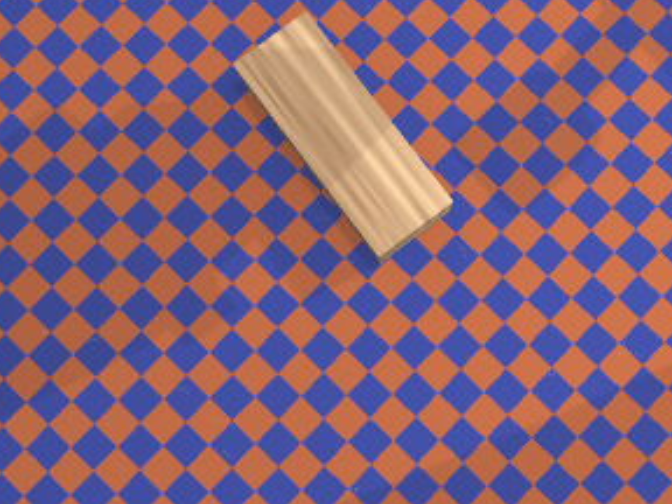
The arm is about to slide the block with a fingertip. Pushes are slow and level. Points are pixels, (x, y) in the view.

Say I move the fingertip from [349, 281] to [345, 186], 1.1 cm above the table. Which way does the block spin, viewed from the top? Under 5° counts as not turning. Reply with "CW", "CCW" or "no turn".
CCW
